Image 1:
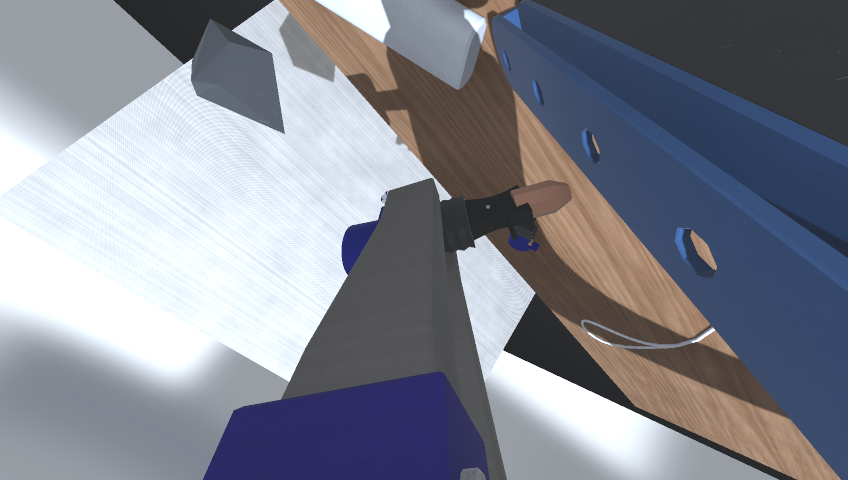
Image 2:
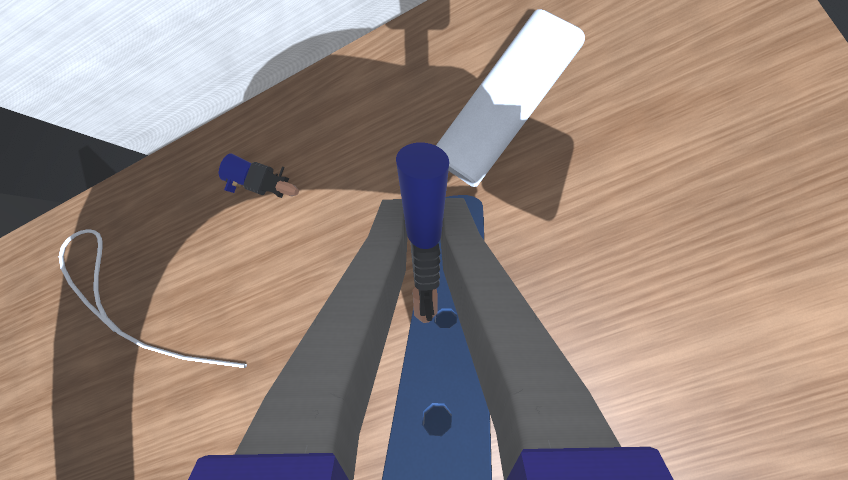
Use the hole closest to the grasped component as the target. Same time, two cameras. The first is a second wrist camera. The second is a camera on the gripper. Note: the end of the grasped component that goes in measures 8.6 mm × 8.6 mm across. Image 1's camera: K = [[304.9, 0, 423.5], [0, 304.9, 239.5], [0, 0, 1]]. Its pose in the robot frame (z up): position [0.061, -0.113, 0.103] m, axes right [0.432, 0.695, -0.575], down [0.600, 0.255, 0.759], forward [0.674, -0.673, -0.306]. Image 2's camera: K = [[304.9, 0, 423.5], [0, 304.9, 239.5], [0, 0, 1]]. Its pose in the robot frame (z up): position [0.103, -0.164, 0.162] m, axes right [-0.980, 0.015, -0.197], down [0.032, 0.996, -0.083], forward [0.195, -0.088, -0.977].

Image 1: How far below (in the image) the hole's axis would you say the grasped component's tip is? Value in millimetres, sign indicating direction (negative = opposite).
9
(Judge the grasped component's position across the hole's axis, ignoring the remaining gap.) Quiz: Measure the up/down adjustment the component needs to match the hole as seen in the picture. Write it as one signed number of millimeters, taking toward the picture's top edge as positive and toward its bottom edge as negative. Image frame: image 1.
+9 mm
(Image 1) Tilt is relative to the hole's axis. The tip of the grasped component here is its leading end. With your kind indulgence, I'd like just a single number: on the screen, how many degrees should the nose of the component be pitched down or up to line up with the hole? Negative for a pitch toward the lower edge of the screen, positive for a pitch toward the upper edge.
+8°
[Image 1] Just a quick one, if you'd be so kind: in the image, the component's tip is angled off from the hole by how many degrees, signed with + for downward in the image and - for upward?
+8°
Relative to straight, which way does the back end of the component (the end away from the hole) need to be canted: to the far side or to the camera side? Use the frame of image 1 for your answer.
Far side
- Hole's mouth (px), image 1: (590, 146)
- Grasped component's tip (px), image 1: (568, 192)
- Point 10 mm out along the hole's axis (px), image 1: (552, 162)
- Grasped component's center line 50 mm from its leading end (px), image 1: (397, 238)
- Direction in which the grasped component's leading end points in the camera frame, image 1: [0.95, -0.25, -0.19]
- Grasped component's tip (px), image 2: (425, 317)
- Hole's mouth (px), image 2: (445, 318)
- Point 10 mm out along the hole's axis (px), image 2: (443, 303)
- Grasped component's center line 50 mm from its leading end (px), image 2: (423, 207)
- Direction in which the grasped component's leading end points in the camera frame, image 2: [0.01, 0.78, 0.63]
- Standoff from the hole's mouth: 9 mm
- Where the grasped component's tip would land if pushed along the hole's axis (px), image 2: (428, 331)
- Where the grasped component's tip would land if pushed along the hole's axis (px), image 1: (603, 177)
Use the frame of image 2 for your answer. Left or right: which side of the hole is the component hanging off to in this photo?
left
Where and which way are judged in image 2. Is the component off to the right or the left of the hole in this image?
The left
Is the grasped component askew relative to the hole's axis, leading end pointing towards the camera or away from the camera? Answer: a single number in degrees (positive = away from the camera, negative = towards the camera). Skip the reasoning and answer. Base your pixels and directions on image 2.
-1
